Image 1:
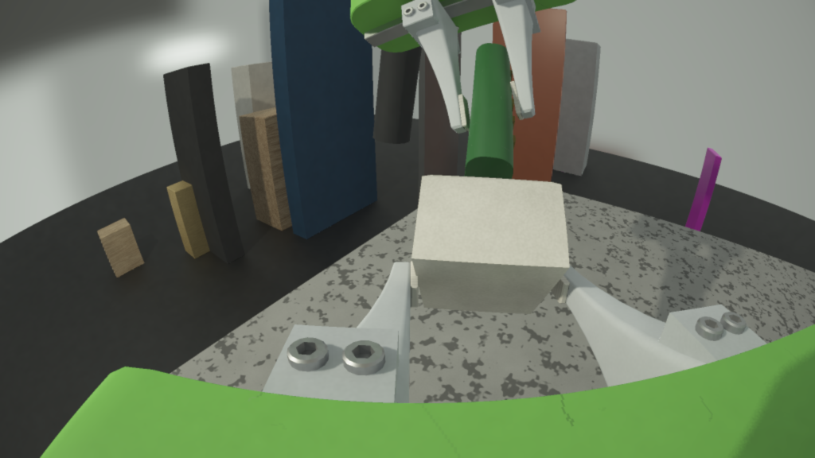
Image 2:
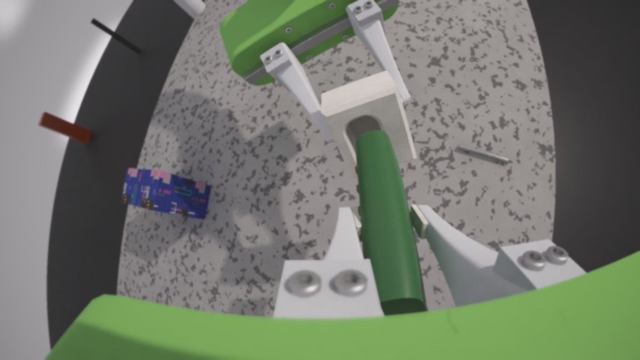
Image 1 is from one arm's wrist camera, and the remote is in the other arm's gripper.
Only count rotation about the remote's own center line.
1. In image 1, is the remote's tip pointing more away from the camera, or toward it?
Toward
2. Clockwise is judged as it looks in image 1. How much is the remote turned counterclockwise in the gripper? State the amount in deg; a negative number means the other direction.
-23.5
